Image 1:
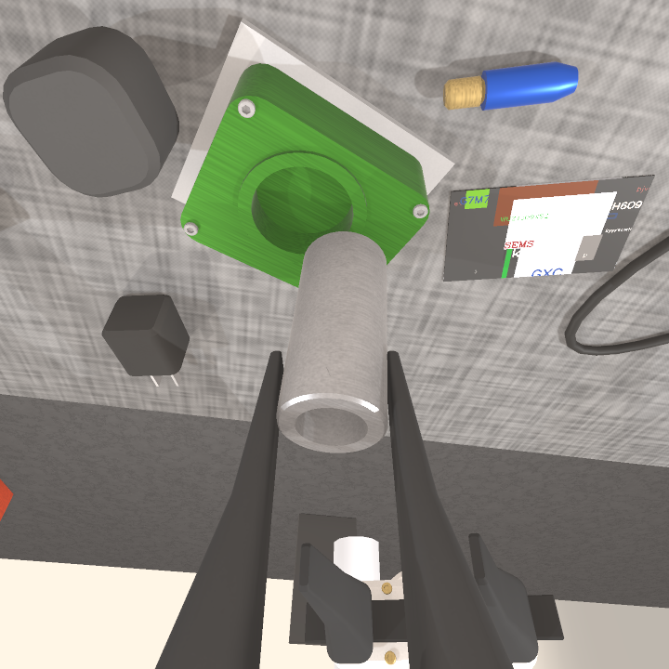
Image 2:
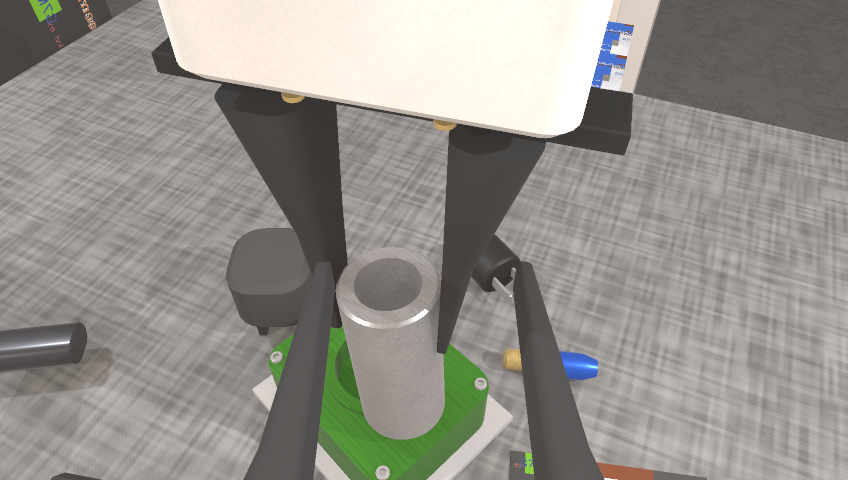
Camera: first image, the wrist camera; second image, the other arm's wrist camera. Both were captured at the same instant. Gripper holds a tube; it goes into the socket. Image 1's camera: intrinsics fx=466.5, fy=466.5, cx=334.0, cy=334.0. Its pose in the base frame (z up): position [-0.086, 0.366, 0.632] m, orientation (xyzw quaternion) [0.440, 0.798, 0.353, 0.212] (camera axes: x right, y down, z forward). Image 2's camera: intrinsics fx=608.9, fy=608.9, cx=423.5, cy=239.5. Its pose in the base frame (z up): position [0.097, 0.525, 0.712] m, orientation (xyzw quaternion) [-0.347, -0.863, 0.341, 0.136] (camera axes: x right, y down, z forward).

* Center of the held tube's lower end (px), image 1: (344, 265)
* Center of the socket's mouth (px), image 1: (302, 214)
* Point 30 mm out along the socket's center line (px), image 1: (296, 264)
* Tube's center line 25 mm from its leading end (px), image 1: (341, 309)
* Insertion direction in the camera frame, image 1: [0.03, -0.75, 0.66]
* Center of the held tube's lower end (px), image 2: (403, 400)
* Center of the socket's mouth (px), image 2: (379, 362)
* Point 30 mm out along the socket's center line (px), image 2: (375, 322)
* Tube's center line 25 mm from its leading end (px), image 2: (399, 367)
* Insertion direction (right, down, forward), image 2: [0.00, 0.68, 0.73]
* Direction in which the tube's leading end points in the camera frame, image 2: [0.04, 0.69, 0.72]
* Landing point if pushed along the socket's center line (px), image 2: (404, 409)
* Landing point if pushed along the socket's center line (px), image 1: (345, 253)
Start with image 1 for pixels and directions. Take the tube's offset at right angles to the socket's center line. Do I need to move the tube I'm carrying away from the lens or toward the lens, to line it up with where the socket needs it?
I need to move it toward the lens.
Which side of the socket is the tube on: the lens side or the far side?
the far side
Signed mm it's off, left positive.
-18.2 mm
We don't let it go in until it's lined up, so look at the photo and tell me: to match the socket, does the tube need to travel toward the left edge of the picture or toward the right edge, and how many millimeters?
Toward the left edge, 18.2 mm
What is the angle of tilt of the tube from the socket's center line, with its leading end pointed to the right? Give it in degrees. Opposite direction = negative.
2
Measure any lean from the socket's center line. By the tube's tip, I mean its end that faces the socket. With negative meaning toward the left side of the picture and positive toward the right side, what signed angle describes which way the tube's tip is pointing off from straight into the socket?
+2°
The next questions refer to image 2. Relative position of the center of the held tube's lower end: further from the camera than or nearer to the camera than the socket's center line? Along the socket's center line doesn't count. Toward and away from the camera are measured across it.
Nearer
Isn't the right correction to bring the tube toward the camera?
No
